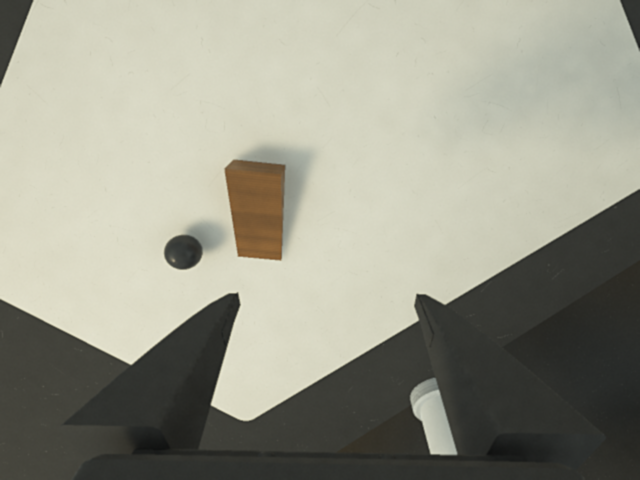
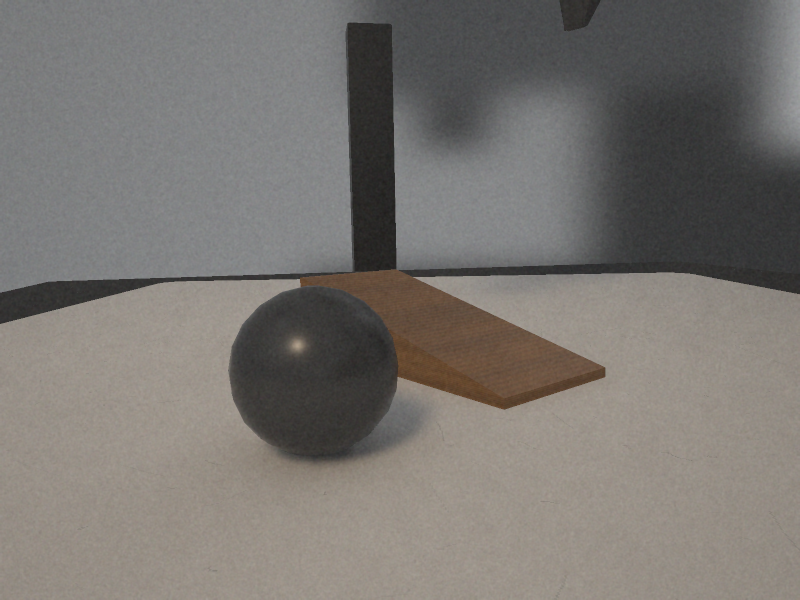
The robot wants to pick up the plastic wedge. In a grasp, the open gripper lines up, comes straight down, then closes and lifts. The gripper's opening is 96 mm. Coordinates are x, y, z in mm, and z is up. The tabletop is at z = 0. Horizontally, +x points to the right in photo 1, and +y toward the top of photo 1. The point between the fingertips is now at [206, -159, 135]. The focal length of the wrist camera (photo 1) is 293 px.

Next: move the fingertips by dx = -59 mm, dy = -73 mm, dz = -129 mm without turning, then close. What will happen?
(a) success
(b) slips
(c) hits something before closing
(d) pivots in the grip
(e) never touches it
e

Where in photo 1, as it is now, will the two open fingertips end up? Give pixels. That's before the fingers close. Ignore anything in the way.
[225, 267] and [315, 267]

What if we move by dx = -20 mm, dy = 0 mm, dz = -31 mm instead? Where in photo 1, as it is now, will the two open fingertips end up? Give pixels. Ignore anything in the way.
[220, 265] and [370, 266]

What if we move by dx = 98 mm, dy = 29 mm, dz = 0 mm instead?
[428, 256] and [626, 257]

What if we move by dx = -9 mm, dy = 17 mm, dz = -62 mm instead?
[246, 219] and [383, 219]

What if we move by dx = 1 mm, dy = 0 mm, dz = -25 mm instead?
[251, 271] and [405, 271]

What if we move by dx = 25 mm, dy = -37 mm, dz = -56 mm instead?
[296, 286] and [420, 287]

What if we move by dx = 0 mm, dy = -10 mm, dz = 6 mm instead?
[239, 320] and [415, 321]

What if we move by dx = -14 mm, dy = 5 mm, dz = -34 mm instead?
[231, 256] and [381, 257]

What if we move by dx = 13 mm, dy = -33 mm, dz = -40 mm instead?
[278, 296] and [411, 297]
